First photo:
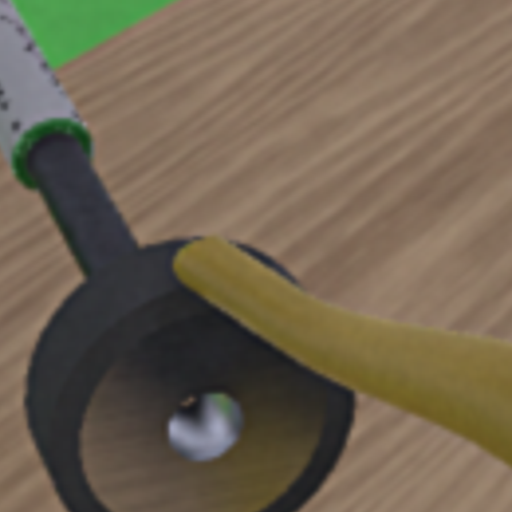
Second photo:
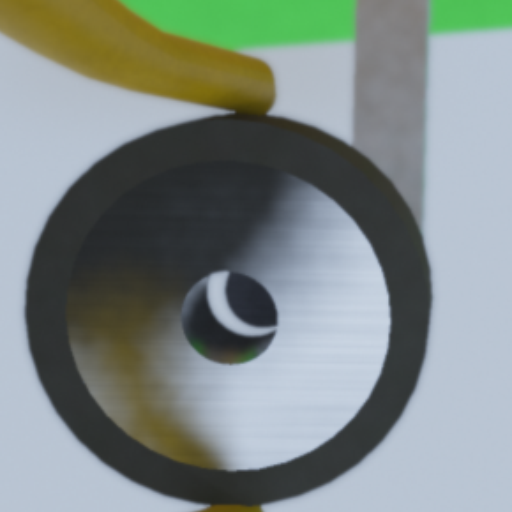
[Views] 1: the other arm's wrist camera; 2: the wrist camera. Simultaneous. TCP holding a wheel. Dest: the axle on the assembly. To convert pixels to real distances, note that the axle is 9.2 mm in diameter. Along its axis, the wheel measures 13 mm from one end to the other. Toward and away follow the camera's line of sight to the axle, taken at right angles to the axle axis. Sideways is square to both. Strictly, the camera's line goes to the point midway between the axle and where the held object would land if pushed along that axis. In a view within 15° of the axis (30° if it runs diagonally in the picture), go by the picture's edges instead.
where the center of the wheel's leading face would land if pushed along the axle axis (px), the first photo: x=154, y=341
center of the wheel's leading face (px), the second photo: x=252, y=292
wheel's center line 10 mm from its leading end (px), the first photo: x=198, y=414
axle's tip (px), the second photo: x=263, y=290
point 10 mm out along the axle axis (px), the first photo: x=182, y=387
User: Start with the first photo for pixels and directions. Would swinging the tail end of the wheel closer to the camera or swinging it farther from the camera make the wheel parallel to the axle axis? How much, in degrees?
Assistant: 10° farther
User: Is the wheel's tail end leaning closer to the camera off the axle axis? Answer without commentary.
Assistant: yes
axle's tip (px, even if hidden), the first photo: x=156, y=341
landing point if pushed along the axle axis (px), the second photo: x=265, y=290
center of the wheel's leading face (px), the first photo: x=173, y=376
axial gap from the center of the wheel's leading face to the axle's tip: 7.6 mm
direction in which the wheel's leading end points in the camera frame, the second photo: [-0.08, -0.17, 0.98]
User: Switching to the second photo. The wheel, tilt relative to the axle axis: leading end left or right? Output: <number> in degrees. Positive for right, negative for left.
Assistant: -2
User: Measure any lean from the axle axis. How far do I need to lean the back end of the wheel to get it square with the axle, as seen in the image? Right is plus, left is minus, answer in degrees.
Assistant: -2°
